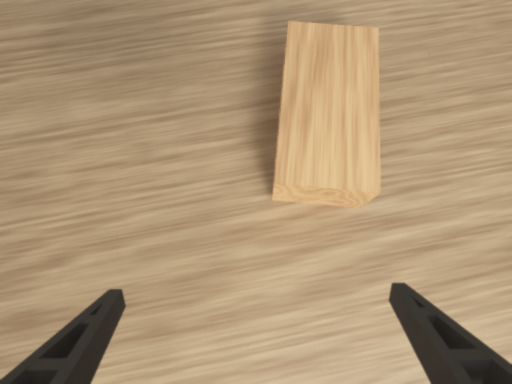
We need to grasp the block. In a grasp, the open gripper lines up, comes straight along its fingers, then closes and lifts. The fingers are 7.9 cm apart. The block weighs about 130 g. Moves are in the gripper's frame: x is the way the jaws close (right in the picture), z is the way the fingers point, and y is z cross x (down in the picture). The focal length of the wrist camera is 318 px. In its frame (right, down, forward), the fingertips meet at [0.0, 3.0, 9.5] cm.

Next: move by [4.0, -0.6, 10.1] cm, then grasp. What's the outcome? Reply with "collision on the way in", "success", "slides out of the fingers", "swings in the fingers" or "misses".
success

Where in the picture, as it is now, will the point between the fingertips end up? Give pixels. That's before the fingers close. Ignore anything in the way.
[323, 163]
